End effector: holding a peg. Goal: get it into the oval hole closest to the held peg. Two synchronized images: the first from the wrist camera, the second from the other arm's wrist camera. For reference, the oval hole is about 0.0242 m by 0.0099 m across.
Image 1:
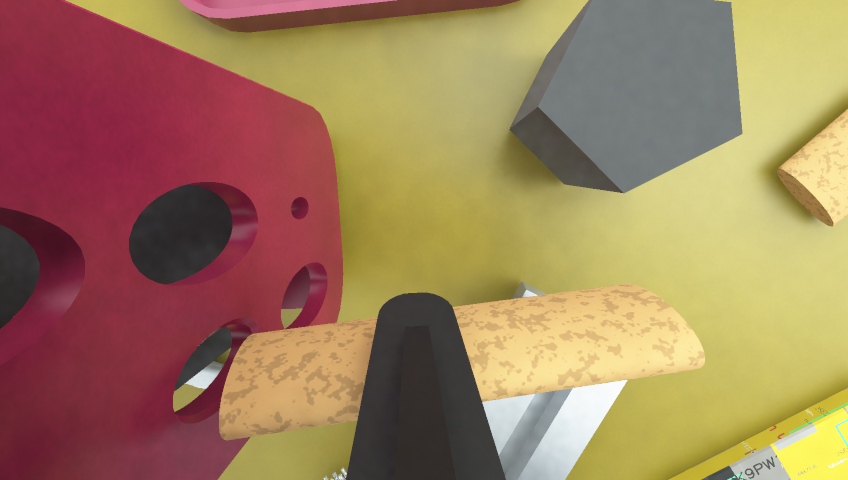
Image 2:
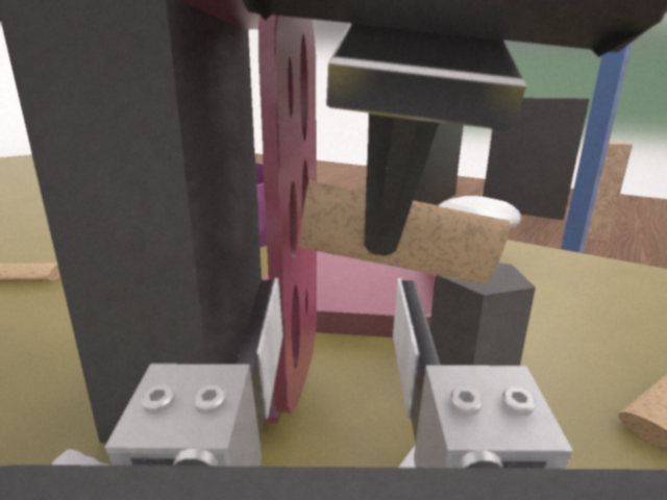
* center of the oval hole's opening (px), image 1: [224, 364]
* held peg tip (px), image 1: [243, 380]
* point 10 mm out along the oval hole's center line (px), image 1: [289, 363]
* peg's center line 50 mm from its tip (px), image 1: [578, 332]
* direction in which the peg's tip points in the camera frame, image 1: [-0.99, 0.12, -0.08]
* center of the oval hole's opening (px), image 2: [293, 220]
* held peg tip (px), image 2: [304, 215]
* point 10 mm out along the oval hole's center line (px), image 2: [323, 221]
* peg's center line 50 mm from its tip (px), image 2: [458, 245]
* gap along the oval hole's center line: 3.9 mm
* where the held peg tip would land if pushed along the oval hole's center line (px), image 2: [292, 214]
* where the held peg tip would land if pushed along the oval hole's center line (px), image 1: [217, 380]
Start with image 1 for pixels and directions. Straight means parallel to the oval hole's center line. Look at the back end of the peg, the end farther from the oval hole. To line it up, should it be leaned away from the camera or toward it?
Toward it
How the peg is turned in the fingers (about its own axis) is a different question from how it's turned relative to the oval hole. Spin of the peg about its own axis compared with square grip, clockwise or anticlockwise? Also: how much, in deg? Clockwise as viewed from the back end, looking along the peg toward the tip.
clockwise, 13°
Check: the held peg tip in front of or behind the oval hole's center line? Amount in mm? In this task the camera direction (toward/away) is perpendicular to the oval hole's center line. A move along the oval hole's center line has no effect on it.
in front, 1.5 mm
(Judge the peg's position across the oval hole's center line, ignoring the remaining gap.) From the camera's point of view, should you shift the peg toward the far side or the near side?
The far side
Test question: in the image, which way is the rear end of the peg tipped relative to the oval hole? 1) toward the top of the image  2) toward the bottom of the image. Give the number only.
1
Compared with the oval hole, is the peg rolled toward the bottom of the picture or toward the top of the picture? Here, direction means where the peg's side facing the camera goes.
down
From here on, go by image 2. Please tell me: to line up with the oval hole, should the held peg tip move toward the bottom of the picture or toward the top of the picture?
down
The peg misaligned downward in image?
No
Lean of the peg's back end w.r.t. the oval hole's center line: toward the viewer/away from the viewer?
away
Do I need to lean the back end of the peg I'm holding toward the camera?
Yes.
